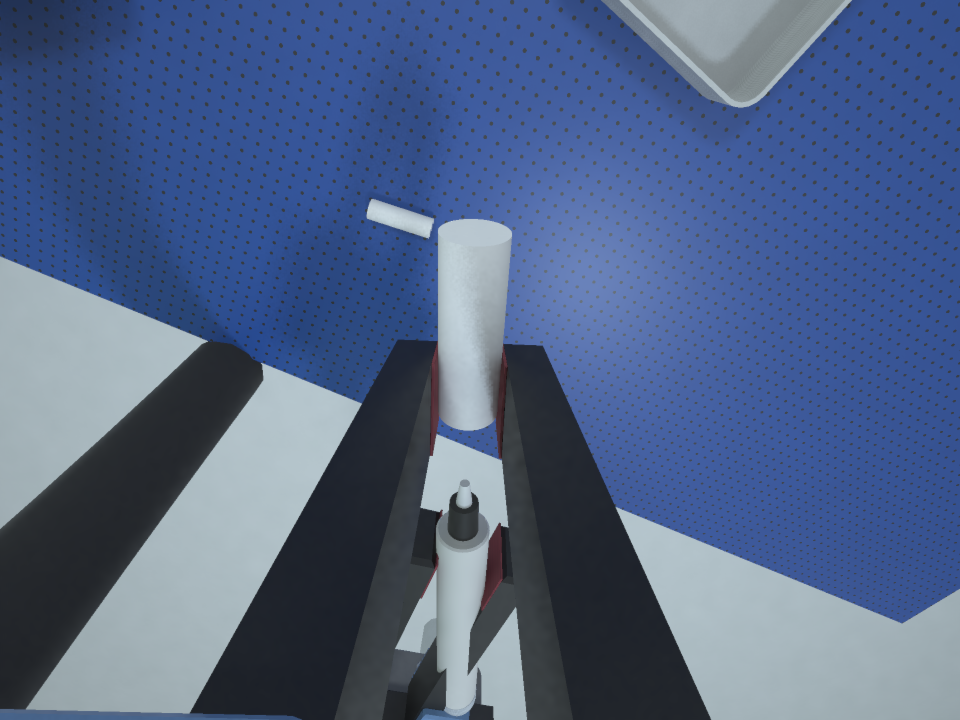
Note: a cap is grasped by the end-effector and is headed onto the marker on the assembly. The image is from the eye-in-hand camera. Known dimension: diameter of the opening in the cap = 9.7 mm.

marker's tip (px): (464, 483)
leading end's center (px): (467, 411)
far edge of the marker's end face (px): (465, 479)
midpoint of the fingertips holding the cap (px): (468, 382)
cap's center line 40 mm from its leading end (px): (474, 248)
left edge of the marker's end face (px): (459, 483)
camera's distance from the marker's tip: 14.2 cm
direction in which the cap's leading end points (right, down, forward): [-0.05, 0.82, 0.57]

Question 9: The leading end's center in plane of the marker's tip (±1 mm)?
no
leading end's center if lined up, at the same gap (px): (468, 402)
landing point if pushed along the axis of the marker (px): (464, 492)
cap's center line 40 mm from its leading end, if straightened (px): (474, 248)

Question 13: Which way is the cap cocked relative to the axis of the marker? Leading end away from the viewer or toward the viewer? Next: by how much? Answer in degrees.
0°

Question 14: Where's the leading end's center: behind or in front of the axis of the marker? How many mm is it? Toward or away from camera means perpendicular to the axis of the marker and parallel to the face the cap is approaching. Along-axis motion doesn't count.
in front, 3.3 mm

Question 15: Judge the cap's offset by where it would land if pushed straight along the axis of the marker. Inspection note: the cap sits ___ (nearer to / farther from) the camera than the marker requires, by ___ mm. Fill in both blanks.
Nearer to, 3.3 mm
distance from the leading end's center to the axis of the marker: 3.3 mm
